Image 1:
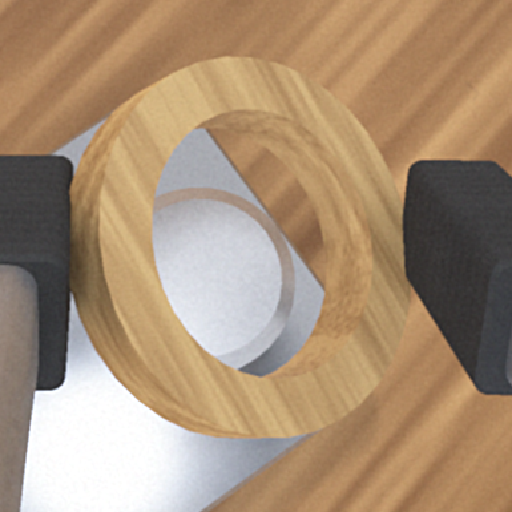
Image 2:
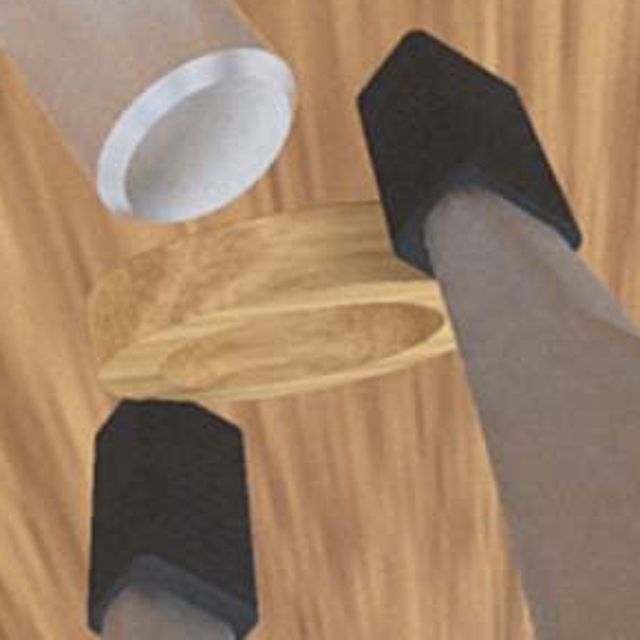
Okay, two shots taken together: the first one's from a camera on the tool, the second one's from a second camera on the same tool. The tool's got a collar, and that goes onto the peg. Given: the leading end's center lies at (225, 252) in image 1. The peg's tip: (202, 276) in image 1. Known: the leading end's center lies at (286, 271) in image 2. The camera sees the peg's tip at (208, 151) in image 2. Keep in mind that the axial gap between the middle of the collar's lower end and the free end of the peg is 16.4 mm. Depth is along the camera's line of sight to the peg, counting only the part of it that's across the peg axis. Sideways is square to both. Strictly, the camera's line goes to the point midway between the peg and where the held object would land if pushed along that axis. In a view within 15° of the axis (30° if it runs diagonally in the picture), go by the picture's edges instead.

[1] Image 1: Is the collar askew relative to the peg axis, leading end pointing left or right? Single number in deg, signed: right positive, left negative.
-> -28

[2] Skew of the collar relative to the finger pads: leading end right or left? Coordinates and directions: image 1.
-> left

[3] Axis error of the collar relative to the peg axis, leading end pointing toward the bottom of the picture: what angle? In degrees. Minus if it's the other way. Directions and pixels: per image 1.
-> 0
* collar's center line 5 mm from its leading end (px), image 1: (254, 245)
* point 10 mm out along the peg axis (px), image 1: (210, 262)
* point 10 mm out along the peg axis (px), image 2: (258, 218)
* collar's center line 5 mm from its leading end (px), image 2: (296, 322)
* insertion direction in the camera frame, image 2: [-0.46, -0.60, 0.65]
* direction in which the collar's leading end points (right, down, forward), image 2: [-0.15, -0.89, 0.43]
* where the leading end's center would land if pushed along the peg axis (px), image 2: (202, 158)
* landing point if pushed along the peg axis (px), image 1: (209, 277)

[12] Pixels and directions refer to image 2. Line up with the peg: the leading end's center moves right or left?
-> right
